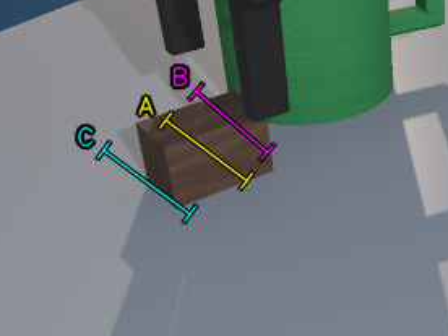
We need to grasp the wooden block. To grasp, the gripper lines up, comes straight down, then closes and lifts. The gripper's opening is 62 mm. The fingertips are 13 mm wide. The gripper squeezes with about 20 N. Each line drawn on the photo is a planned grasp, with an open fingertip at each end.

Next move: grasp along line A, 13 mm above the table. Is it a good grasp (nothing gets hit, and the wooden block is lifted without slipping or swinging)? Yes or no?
Yes
